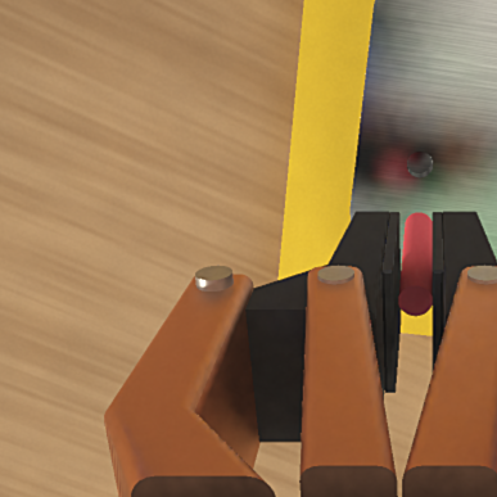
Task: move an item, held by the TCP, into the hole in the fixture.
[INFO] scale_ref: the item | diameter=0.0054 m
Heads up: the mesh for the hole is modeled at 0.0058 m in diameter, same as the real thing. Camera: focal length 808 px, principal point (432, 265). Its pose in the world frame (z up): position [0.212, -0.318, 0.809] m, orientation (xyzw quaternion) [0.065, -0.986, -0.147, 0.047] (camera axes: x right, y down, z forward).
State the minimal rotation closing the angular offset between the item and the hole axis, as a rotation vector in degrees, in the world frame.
[7, -3, 0]
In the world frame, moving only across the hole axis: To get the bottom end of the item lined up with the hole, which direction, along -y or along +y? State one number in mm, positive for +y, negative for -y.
-8
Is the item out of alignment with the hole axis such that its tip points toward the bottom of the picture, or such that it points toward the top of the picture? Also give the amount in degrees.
Up, 6°
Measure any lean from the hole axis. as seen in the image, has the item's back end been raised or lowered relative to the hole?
it's been lowered.
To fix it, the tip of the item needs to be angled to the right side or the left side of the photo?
It needs to be angled to the left side.
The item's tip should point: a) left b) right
a
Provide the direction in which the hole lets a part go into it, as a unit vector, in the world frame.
[0.00, 0.00, -1.00]
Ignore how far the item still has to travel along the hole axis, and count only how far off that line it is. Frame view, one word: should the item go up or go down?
up
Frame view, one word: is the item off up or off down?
down
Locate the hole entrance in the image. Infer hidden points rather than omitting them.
(419, 164)
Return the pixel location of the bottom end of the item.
(418, 225)
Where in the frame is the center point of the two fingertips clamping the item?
(416, 266)
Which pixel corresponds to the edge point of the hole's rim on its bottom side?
(420, 177)
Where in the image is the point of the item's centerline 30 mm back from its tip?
(415, 291)
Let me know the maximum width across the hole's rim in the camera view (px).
26 px
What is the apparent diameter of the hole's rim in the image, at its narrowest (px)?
26 px
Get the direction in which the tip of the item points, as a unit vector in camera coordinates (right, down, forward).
[0.00, -0.40, 0.92]
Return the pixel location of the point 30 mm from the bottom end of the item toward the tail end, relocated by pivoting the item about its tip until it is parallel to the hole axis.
(429, 272)
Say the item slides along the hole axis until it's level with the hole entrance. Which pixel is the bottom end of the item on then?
(412, 198)
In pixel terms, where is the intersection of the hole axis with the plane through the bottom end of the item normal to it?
(427, 186)
